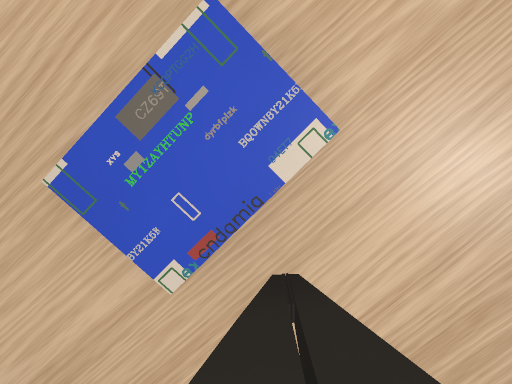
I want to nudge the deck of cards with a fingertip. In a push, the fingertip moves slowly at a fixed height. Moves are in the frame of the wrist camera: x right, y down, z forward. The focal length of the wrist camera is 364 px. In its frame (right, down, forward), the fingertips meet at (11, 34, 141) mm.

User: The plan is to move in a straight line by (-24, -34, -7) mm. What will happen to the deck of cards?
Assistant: It slides along with almost no turn.

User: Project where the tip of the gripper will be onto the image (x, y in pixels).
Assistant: (221, 193)

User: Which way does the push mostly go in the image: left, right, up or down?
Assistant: up

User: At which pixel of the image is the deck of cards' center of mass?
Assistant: (192, 153)

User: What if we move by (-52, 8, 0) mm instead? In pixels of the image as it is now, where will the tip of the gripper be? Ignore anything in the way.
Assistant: (150, 300)

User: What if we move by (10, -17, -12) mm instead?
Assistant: (315, 240)

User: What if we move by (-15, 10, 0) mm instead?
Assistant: (246, 306)
